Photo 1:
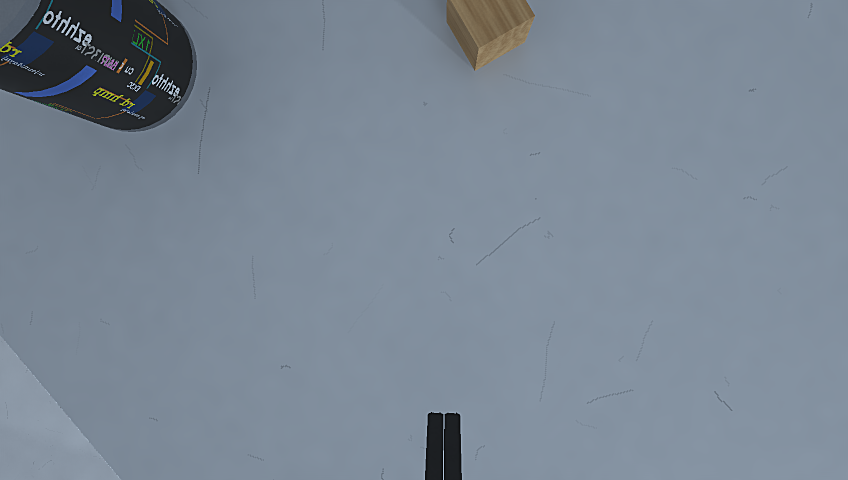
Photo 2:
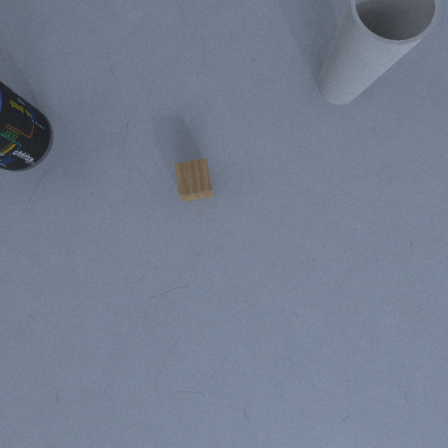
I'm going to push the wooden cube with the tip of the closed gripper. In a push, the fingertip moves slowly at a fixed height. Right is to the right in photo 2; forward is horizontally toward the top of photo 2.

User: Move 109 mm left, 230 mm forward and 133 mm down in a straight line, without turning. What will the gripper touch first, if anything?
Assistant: The can
